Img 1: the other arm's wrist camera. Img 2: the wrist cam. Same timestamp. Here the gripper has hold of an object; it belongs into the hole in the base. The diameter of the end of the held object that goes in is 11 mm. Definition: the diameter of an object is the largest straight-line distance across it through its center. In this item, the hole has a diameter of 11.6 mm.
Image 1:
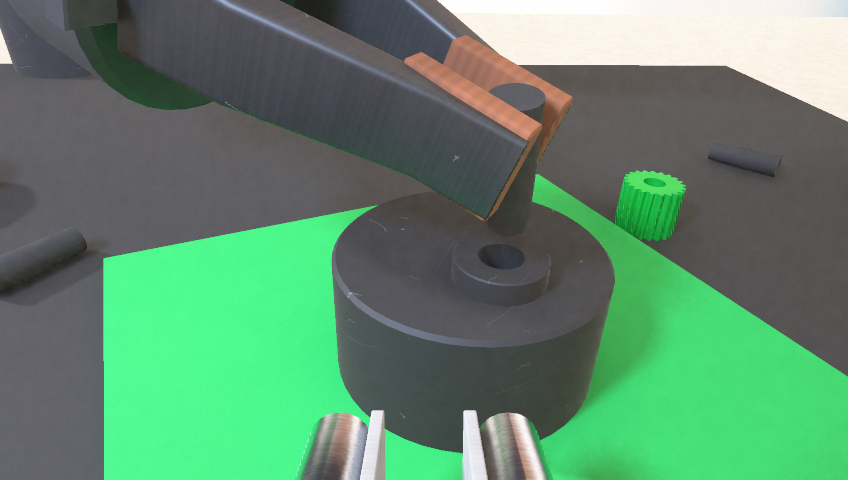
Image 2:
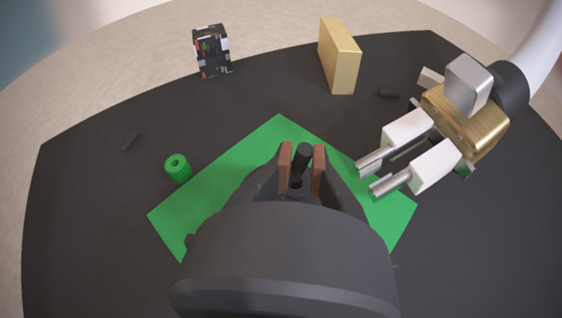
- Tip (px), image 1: [507, 222]
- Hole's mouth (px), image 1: [501, 256]
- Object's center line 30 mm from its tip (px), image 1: [514, 110]
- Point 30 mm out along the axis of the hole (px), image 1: [515, 140]
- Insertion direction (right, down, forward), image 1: [-0.03, 0.86, 0.52]
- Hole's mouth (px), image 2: [295, 183]
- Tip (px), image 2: [293, 176]
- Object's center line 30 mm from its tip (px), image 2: [304, 151]
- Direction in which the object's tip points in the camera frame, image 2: [-0.19, 0.61, 0.77]
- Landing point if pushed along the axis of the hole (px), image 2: [293, 182]
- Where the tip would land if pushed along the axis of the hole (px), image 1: [504, 252]

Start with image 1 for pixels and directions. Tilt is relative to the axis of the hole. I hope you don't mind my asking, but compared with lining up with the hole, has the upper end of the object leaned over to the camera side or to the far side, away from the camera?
Camera side

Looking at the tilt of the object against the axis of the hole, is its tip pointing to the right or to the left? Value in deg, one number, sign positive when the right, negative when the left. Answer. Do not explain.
2

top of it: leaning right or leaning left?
left

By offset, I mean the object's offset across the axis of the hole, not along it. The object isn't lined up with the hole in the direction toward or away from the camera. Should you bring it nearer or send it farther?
Nearer

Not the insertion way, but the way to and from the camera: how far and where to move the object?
2 mm closer to the camera
